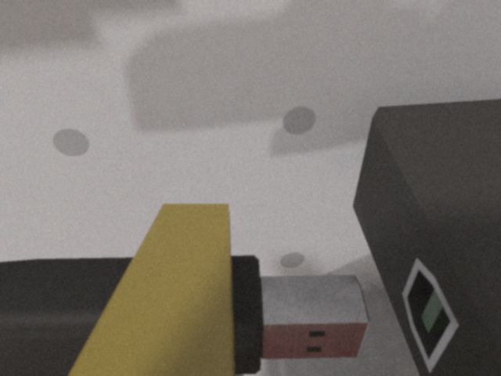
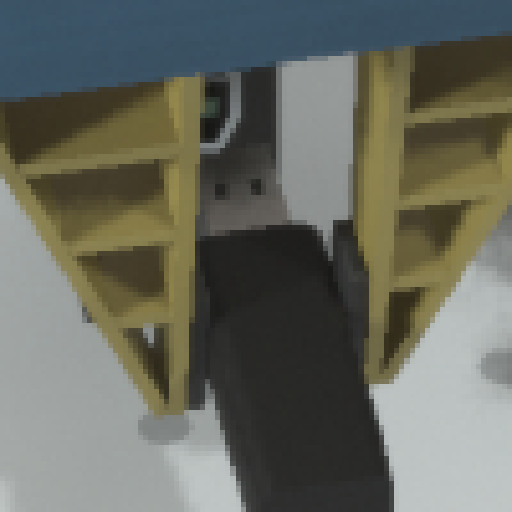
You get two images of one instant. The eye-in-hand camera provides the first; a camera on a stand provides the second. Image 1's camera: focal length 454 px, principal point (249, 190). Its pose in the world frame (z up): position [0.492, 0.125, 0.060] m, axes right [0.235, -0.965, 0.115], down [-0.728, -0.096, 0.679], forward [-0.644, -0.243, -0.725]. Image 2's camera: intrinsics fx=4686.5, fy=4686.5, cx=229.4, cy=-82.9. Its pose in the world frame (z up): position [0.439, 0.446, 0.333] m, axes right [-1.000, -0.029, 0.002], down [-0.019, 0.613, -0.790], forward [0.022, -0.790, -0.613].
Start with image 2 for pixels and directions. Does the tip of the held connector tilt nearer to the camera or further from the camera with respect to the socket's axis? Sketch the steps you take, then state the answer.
If it were straight, the held connector would be seen about 42° from end-on
It's seen about 48° from end-on
Its back end leans 48 - 42 = 6° further from the camera, so its tip points nearer to the camera
Answer: nearer
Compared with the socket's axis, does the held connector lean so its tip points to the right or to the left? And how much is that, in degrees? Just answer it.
1° right
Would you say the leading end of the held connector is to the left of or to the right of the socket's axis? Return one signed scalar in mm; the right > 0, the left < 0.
1.9
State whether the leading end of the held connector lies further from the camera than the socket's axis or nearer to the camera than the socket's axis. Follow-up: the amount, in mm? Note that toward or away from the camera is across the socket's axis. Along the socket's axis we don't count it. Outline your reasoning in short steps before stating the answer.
Image 2: tip at (226, 173), socket at (187, 115)
Image 1: tip at (358, 313), socket at (425, 311)
Let g be the gap along the axis, d the offset away from image 2's camera, and s the offset to the right in image 2
s ≈ 1.9 mm
In image 2 it looks 6.6 mm out along the axis: 0.66 g + 0.75 d = 6.6
In image 1 it looks 7.7 mm out along the axis: 0.91 g + 0.28 d + 0.3 s = 7.7
Solving: g = 7.0 mm, d = 2.6 mm
Answer: 2.6 mm further
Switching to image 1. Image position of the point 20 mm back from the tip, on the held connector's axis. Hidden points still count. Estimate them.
(193, 316)
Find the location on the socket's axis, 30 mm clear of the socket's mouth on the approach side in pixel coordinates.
(164, 338)
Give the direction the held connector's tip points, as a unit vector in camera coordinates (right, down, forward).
[1.00, -0.01, 0.02]
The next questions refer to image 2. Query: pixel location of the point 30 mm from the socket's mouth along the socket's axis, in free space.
(252, 317)
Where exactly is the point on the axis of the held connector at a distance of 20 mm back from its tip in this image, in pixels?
(269, 322)
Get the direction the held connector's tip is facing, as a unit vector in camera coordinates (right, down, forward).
[-0.21, -0.67, 0.71]
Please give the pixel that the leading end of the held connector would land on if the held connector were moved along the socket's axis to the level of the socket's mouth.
(211, 128)
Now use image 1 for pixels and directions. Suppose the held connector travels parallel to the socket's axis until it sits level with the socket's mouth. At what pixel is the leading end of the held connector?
(413, 307)
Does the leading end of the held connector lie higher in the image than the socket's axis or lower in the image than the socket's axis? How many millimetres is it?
0.6 mm higher
